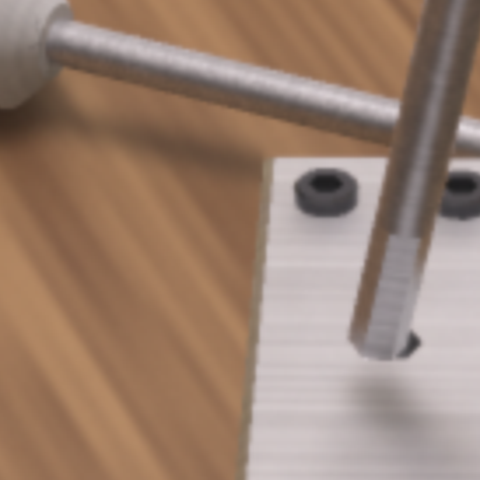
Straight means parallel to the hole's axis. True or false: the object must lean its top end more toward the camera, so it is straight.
False
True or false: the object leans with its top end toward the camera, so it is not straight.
True
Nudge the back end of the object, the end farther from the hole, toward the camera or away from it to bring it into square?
Away from it
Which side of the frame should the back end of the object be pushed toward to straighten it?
Left
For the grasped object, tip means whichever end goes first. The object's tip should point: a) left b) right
b
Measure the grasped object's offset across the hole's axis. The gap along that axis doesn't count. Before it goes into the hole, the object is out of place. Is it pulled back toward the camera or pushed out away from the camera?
Pulled back
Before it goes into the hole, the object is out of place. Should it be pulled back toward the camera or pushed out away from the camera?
Pushed out
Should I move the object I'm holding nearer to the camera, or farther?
I should move it farther.
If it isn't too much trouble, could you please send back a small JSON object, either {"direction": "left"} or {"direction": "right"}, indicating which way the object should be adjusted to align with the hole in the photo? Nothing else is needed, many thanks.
{"direction": "right"}
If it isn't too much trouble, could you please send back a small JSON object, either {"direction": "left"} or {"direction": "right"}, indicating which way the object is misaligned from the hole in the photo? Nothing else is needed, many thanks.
{"direction": "left"}
